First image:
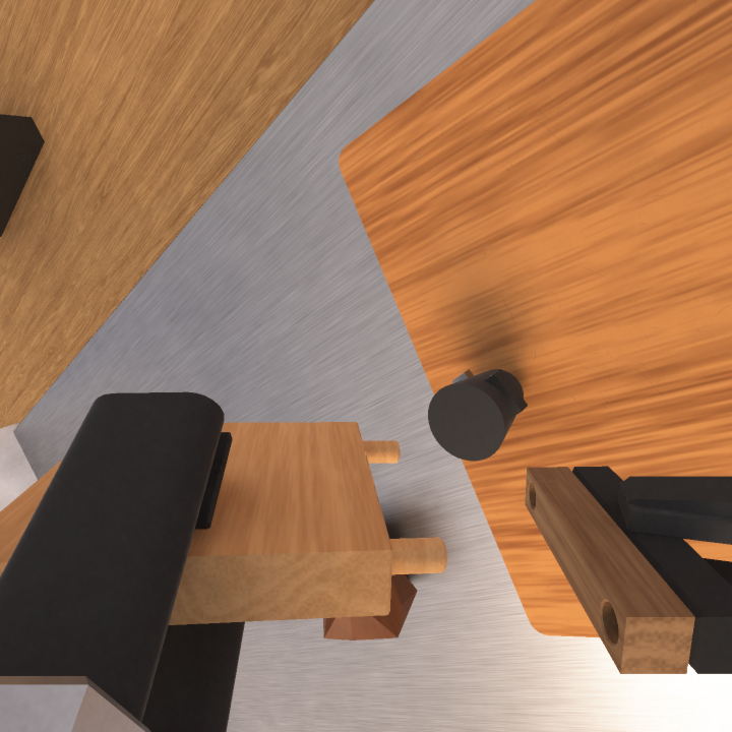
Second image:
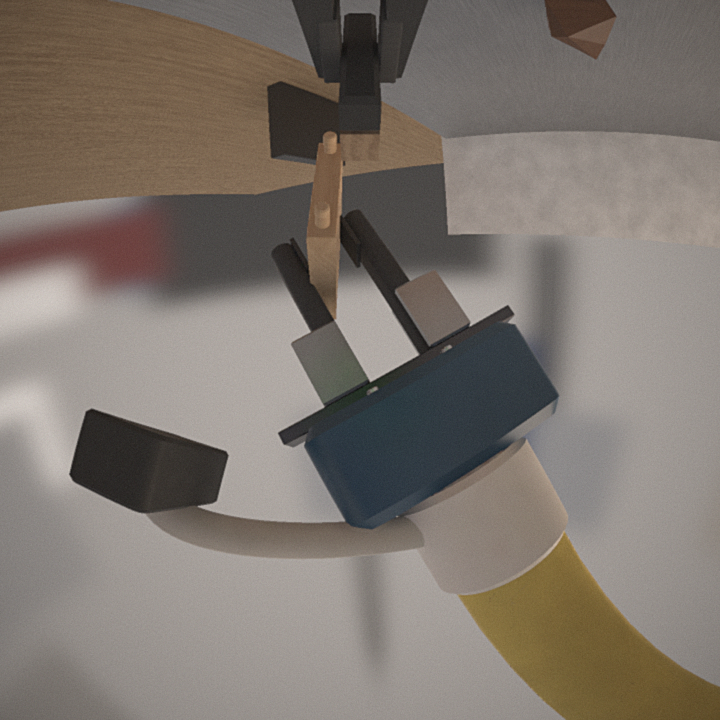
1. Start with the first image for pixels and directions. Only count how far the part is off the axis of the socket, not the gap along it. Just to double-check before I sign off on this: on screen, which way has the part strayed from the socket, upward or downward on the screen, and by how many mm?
Upward, 11.6 mm

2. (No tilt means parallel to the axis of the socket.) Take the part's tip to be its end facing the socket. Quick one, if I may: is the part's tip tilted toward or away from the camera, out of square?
Away

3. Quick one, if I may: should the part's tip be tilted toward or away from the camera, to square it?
Toward

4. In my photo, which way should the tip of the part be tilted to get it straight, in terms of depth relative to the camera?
Toward the camera

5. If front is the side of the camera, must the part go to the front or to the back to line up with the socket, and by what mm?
To the back, 7.4 mm.
